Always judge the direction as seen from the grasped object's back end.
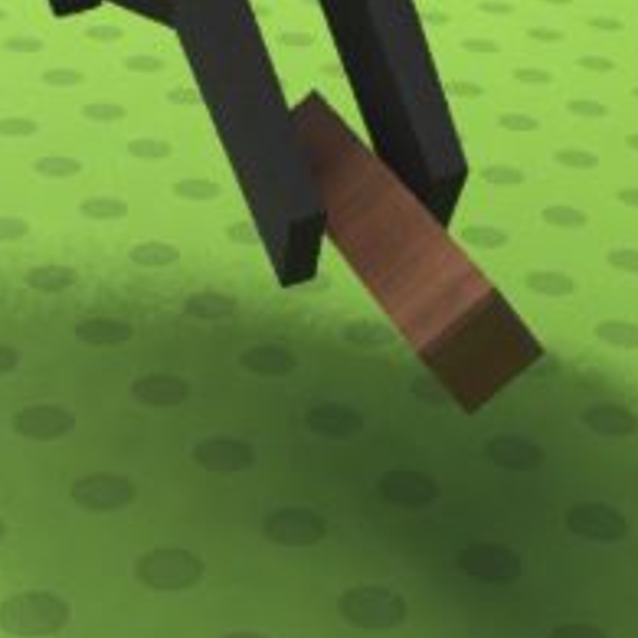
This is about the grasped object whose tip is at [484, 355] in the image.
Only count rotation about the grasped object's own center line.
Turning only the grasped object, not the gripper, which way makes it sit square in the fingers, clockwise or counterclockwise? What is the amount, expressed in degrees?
counterclockwise, 27°
